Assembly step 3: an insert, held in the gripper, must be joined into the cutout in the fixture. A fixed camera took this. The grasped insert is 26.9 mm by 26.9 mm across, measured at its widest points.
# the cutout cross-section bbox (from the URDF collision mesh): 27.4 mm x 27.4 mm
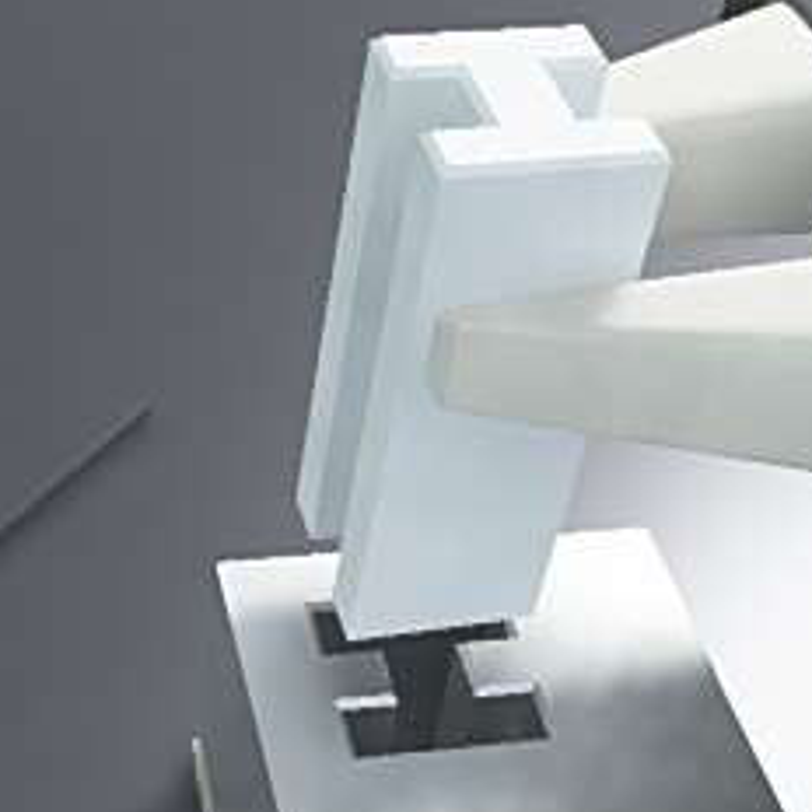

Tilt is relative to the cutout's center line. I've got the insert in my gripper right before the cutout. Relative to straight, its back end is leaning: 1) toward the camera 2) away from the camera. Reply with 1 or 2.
1
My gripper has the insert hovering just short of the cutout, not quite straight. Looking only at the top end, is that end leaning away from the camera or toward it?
Toward the camera.
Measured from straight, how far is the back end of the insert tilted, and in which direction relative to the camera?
3.0°, toward the camera
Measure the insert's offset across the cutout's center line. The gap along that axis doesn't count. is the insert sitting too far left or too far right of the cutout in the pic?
too far left
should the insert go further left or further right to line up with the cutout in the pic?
further right
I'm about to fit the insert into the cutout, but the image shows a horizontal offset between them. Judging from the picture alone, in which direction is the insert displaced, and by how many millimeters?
Left, 5.2 mm.
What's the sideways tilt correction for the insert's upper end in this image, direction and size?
Left, 1.8°
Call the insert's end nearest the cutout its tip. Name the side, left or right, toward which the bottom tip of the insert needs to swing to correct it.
right
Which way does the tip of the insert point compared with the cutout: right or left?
Left
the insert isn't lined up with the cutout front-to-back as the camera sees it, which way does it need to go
forward, toward the camera
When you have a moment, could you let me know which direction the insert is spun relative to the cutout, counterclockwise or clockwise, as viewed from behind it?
Counterclockwise
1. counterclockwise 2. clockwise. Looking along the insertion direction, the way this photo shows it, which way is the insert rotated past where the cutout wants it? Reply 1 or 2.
1
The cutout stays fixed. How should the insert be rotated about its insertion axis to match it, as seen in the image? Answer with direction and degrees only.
clockwise 3.5 degrees
